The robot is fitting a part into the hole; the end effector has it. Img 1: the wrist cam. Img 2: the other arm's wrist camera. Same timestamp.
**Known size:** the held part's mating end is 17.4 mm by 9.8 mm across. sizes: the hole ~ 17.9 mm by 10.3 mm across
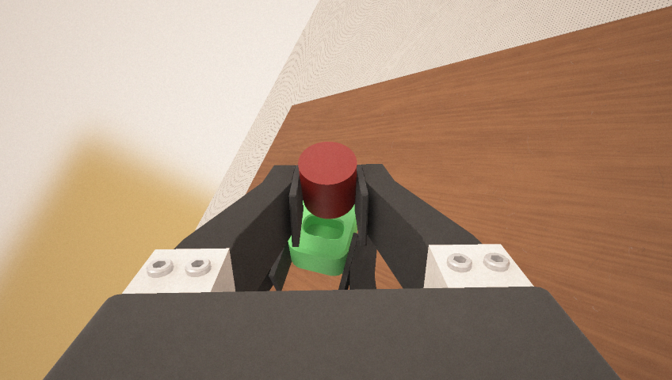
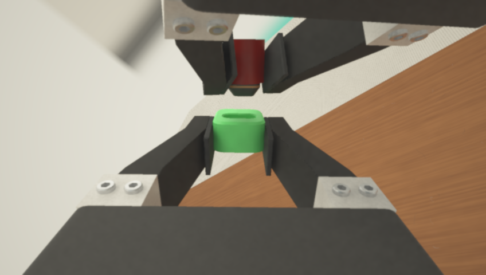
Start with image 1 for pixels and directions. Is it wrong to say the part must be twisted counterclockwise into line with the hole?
No
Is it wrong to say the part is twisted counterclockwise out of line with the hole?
Yes
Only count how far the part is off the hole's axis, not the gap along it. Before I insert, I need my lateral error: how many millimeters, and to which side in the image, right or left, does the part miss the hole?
3 mm, right
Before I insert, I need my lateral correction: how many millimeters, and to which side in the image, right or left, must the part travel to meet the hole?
3 mm, left
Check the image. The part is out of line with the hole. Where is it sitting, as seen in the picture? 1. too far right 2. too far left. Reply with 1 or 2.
1
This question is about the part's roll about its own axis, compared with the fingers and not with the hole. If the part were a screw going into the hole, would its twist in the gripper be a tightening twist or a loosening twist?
It would be a tightening twist of 19.3 degrees.
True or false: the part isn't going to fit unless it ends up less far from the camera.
True
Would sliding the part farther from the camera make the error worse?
Yes
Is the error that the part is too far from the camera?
Yes
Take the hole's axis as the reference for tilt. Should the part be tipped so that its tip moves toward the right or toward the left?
Its tip should move toward the left.
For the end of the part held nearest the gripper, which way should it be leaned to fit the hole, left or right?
right
